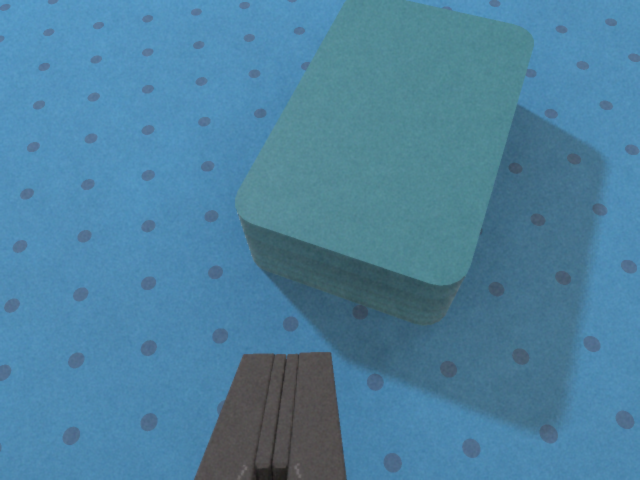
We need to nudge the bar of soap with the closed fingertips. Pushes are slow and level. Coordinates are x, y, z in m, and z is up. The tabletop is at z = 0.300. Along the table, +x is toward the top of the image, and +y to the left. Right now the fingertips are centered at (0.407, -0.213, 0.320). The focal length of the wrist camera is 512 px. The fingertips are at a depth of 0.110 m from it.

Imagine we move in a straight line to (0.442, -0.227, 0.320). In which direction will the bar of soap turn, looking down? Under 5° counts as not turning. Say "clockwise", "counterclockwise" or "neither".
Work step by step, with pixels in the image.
The push goes from (288, 383) to (348, 238).
In the image, it goes mostly up.
The center of mass is at (392, 144). Projected to the push's height, it's at (394, 129).
The push's line passes through the center of mass.
Pushing up, through the center of mass, slides it with almost no turn.
Answer: neither

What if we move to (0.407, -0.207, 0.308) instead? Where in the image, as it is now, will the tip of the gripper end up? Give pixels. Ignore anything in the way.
(269, 395)

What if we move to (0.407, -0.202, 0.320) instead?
(237, 383)

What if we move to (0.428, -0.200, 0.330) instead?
(227, 273)

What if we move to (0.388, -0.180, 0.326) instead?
(105, 474)
